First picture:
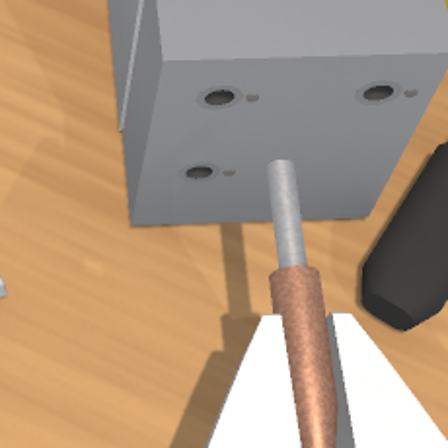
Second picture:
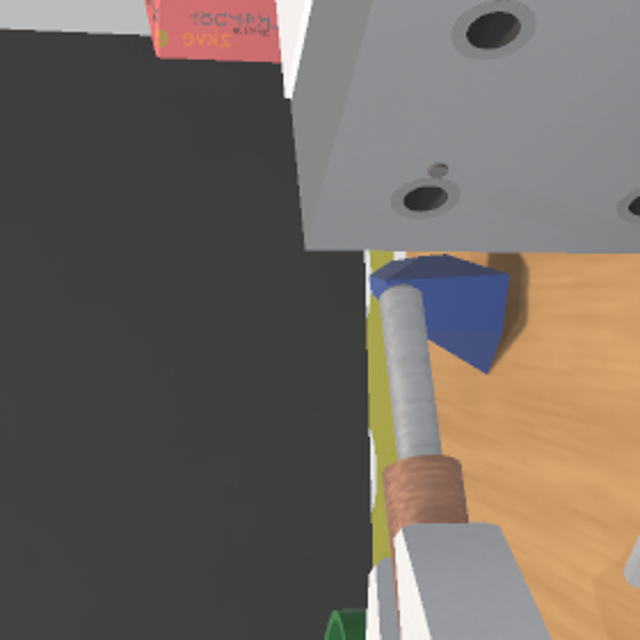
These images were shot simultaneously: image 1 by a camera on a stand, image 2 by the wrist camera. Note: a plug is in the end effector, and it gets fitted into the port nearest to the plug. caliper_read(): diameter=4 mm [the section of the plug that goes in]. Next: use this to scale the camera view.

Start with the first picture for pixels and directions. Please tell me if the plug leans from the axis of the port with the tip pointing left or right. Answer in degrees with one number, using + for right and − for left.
1
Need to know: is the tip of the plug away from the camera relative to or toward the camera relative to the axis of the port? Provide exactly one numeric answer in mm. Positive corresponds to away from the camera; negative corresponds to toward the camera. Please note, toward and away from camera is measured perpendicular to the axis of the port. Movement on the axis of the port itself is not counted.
-4
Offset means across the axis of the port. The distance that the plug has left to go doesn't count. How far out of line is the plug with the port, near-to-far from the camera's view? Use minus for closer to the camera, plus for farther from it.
-4 mm
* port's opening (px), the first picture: [219, 97]
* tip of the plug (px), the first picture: [279, 162]
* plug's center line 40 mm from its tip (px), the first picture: [314, 427]
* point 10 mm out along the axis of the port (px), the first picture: [227, 154]
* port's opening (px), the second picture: [425, 198]
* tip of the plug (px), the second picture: [399, 291]
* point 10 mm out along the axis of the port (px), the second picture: [437, 283]
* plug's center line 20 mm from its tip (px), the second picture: [424, 490]
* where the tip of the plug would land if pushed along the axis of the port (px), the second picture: [383, 160]
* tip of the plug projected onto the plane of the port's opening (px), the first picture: [266, 76]
